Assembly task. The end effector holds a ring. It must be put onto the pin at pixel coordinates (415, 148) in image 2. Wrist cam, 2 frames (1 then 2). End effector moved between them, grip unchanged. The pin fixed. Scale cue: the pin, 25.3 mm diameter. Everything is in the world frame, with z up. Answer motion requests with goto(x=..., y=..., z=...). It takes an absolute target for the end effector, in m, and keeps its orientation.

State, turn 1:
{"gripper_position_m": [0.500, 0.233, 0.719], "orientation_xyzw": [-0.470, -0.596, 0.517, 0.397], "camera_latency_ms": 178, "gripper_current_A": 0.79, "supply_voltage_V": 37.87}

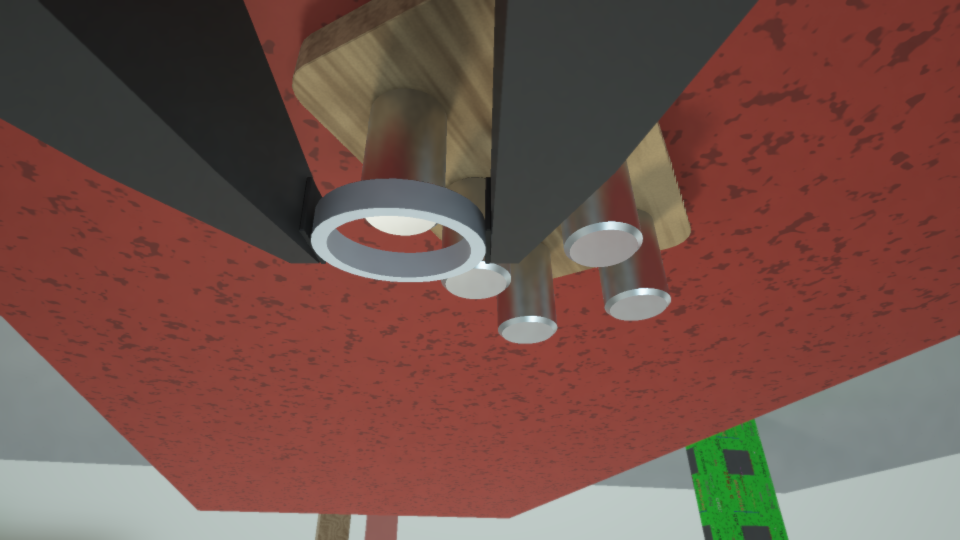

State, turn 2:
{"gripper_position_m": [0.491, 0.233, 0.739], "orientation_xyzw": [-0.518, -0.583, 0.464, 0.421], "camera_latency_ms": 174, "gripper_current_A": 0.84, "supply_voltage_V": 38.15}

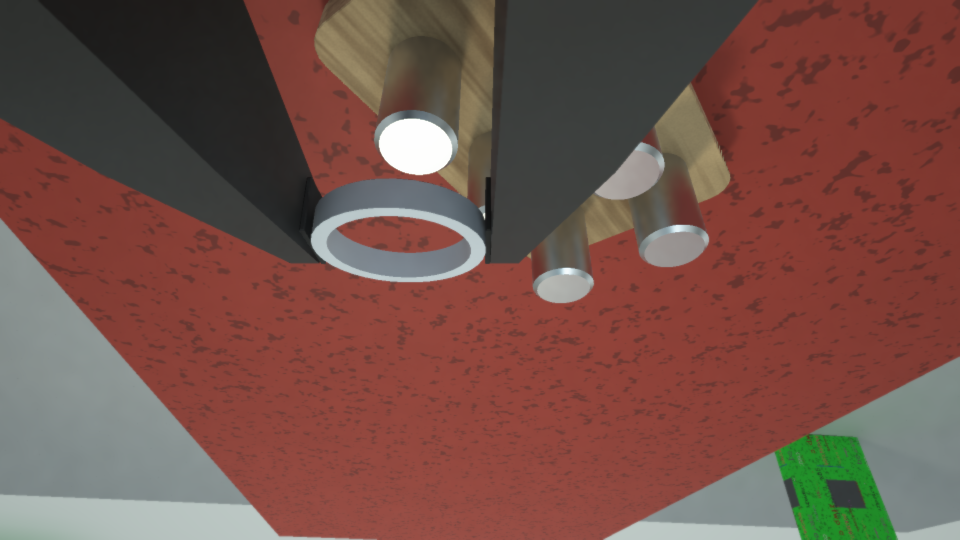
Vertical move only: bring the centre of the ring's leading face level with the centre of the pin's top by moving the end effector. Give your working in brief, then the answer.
Now at [0.491, 0.233, 0.739]
Move by [0.000, 0.000, -0.038]
x: 0.491 + 0.000 = 0.491
y: 0.233 + 0.000 = 0.233
z: 0.739 - 0.038 = 0.701
=> goto(x=0.491, y=0.233, z=0.701)

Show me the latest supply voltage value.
38.15 V

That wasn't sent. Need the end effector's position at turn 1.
[0.500, 0.233, 0.719]

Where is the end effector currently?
[0.491, 0.233, 0.739]
